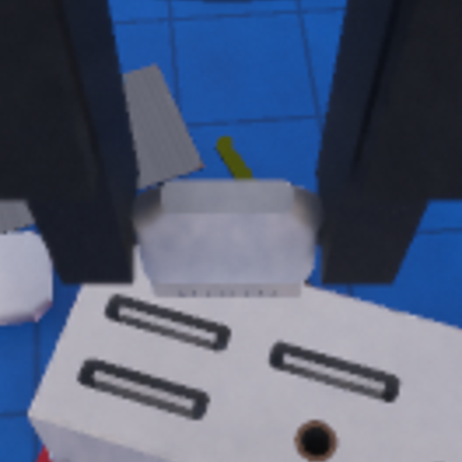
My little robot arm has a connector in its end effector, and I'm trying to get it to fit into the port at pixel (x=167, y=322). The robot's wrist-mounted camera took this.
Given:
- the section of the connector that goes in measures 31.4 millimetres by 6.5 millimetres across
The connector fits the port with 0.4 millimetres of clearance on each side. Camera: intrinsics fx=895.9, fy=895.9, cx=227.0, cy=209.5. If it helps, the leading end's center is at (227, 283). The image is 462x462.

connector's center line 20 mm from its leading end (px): (227, 244)
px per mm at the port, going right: 4.0
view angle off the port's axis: 23 degrees
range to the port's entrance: 22.5 cm
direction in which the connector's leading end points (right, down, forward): [0.00, 0.45, 0.89]
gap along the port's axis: 36.6 mm
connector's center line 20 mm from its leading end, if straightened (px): (229, 239)
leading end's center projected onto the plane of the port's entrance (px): (224, 347)
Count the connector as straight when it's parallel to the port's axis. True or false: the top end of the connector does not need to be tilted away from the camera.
False
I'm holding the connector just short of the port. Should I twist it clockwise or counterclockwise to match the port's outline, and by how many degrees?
Clockwise, 17 degrees.
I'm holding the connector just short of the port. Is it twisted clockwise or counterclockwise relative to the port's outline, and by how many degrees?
Counterclockwise, 17 degrees.
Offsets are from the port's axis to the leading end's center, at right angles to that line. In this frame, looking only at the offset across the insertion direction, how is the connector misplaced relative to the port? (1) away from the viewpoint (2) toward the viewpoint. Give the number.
2
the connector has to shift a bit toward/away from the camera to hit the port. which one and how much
away, 7.1 mm
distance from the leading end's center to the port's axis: 15.7 mm
